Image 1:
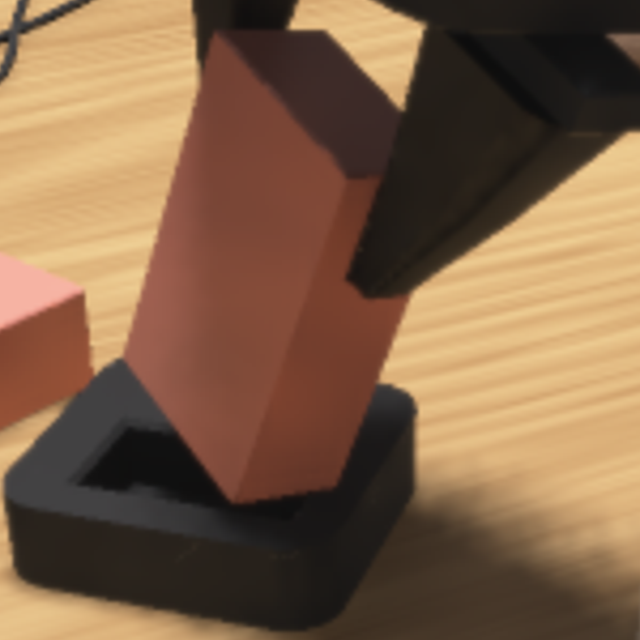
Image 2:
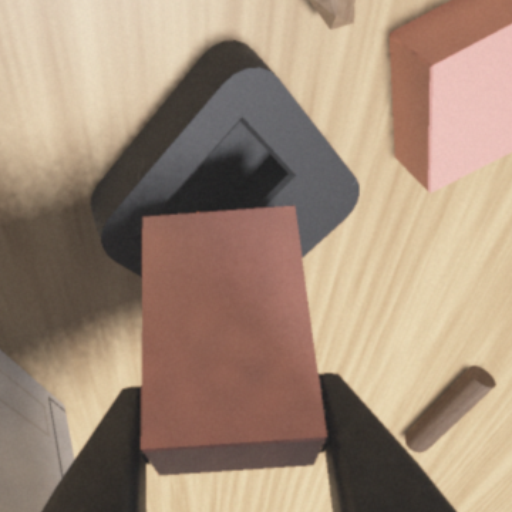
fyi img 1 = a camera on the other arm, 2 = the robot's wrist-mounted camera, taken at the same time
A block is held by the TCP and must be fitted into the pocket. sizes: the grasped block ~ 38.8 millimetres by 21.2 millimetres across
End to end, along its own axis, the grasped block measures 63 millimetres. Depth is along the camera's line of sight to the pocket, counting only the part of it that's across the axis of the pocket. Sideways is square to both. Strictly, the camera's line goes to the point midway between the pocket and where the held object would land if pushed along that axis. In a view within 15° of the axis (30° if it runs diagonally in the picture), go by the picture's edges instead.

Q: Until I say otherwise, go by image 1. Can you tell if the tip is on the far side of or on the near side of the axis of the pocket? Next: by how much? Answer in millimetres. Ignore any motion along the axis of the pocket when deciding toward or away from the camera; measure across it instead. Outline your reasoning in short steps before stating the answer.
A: Image 1: tip at [227, 424], pocket at [205, 467]
Image 2: tip at [220, 237], pocket at [214, 207]
Let g be the gap along the axis, d the offset away from image 1's camera, and s the offset to the right in image 1
s ≈ 4.3 mm
In image 1 it looks 7.0 mm out along the axis: 0.86 g + 0.5 d = 7.0
In image 2 it looks -2.4 mm across the axis (right is positive): 0.67 d - 0.74 s = -2.4
Solving: g = 7.5 mm, d = 1.2 mm
So: Far side, 1.2 mm
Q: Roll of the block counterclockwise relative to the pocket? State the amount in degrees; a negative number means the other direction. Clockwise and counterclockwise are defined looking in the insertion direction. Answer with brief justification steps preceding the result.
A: Across its tip, its midline runs from [178, 430] to [274, 417]
Matched to the pocket, that would run from [205, 452] to [248, 397]
So it's rolled about 37° clockwise
So: -37
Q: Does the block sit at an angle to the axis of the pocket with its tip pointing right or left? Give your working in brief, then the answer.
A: Tip at [227, 424]
50 mm back along its center line: [312, 172]
If it were straight, that would be at [207, 140]
The difference has a component of 101.1 px right
At about 6.42 px/mm, that's 101.1 / 6.42 = 15.7 mm
Its tail end leans asin(15.7 / 50) = 18° that way, so its tip points left
So: Left
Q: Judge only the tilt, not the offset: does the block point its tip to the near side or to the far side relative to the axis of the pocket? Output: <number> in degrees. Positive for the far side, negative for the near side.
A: 9
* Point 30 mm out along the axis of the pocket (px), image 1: [192, 308]
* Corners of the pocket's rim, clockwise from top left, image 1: [127, 420], [333, 453], [290, 517], [74, 480]
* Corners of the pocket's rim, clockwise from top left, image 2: [241, 123], [290, 176], [192, 274], [137, 238]
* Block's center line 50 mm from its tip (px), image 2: [231, 407]
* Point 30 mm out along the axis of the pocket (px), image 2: [252, 276]
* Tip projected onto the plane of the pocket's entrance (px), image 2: [212, 221]
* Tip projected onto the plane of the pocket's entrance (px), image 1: [229, 461]
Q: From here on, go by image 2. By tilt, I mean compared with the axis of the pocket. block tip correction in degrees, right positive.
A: -19
